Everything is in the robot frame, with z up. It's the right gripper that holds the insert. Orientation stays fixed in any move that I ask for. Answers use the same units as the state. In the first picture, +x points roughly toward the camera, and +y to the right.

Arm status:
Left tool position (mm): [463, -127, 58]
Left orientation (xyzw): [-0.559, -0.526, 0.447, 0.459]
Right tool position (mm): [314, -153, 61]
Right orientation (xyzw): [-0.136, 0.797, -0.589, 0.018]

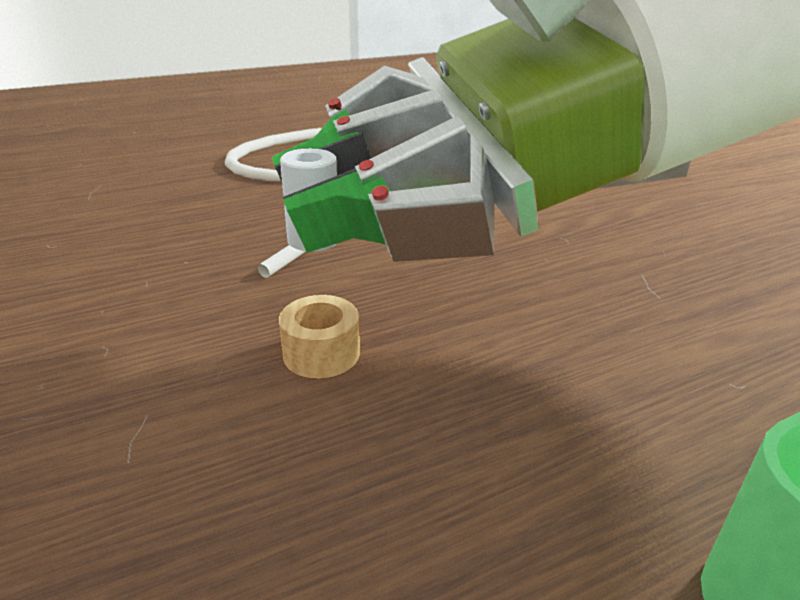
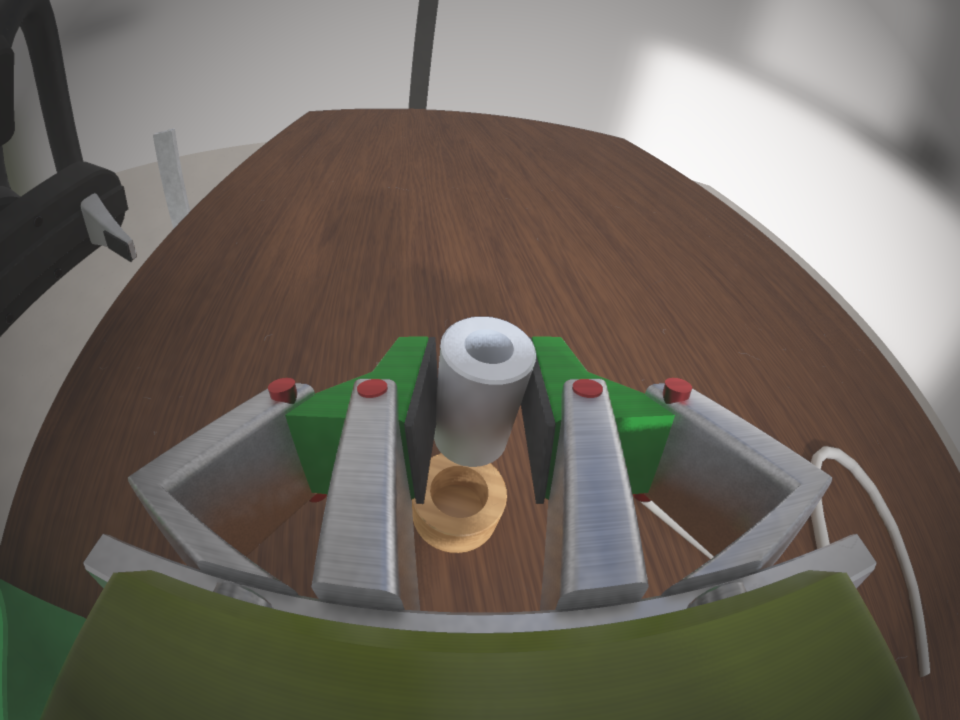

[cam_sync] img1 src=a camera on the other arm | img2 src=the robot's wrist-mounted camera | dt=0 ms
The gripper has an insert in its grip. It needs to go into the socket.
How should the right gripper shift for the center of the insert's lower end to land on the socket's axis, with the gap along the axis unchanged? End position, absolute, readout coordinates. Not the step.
[314, -153, 61]
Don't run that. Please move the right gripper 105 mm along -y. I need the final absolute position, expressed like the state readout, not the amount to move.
[314, -258, 61]
